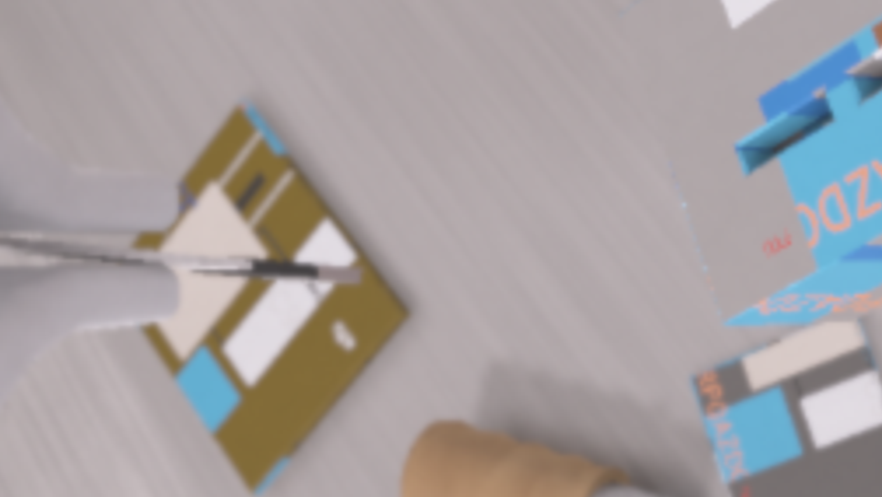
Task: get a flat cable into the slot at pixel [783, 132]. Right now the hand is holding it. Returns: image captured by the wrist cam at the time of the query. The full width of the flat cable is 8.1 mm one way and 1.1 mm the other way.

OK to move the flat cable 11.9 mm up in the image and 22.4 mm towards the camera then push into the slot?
No. Tilt the flat cable's rear end 5° down in the image, pivoting on its tip. Twist it 24° counterclockwise, as seen from its rear end. Then make that move, and guide it straight in.

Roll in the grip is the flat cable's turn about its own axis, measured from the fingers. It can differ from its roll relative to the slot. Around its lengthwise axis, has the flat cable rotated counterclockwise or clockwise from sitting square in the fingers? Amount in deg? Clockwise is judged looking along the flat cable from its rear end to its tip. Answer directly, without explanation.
0°

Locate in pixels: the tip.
(329, 275)

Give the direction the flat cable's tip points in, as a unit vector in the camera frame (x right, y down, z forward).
[0.77, 0.08, 0.63]

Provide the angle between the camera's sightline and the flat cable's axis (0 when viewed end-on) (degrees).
53°

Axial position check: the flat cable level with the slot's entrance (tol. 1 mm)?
no

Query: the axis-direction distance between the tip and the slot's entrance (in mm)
26.4 mm

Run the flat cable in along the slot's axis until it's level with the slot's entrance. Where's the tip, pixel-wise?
(576, 274)
